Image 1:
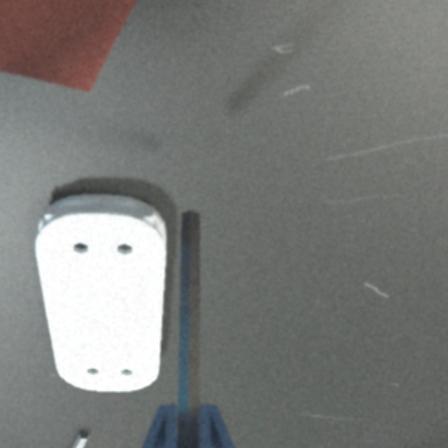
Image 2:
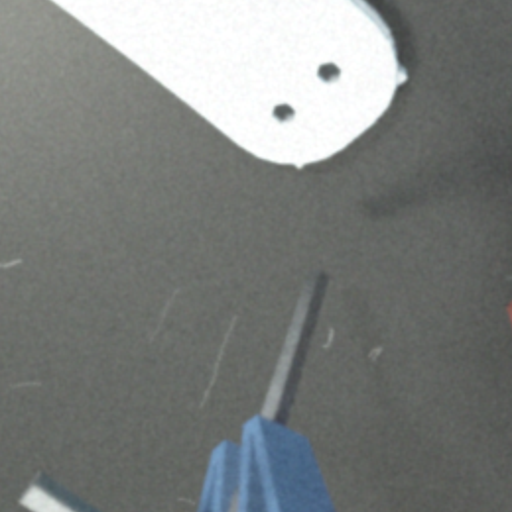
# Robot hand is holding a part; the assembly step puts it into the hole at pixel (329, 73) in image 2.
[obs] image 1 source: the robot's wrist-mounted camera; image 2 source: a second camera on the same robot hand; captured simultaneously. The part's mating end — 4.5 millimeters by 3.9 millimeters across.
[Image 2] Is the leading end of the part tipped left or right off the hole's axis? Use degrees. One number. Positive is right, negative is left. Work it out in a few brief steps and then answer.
Leading end at [318, 277]
30 mm back along its center line: [286, 378]
If it were straight, that would be at [305, 393]
The difference has a component of 20.2 px left
At about 6.51 px/mm, that's 20.2 / 6.51 = 3.1 mm
Its rear end leans asin(3.1 / 30) = 6° that way, so its leading end points right
Answer: 6
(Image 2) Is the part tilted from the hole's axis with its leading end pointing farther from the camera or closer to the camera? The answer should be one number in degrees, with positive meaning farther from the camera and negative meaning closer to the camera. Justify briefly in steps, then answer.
If it were straight, the part would be seen about 37° from end-on
It's seen about 33° from end-on
Its rear end leans 37 - 33 = 4° closer to the camera, so its leading end points farther from the camera
Answer: 4
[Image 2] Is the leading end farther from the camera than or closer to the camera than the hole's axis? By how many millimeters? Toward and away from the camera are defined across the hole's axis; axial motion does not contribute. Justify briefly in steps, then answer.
Image 2: leading end at [318, 277], hole at [329, 73]
Image 1: leading end at [190, 215], hole at [80, 248]
Let g be the gap along the axis, d the offset away from image 2's camera, and s the offset to the right in image 2
s ≈ 2.1 mm
In image 2 it looks 36.8 mm out along the axis: 0.39 g + 0.92 d - 0.02 s = 36.8
In image 1 it looks -10.3 mm out along the axis: 0.73 g - 0.5 d - 0.46 s = -10.3
Solving: g = 11.3 mm, d = 35.2 mm
Answer: farther, 35.2 mm
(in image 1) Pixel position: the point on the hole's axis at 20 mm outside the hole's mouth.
[72, 310]
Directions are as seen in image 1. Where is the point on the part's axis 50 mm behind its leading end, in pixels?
[188, 438]
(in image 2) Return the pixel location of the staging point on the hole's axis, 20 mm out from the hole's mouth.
[322, 124]
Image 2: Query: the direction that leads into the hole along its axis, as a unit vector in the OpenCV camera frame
[0.12, -0.75, 0.66]
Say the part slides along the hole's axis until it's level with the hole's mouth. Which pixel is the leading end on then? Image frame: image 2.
[321, 242]
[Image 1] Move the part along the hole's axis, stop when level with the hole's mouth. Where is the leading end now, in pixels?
[190, 181]
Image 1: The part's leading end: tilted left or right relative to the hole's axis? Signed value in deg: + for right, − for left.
0
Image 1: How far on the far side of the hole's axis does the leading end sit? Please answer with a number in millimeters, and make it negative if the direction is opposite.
-25.1
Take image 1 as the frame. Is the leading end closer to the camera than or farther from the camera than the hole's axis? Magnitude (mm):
closer, 25.1 mm
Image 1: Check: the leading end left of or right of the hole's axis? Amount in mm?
right, 24.8 mm
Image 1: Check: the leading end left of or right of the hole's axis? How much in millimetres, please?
right, 24.8 mm
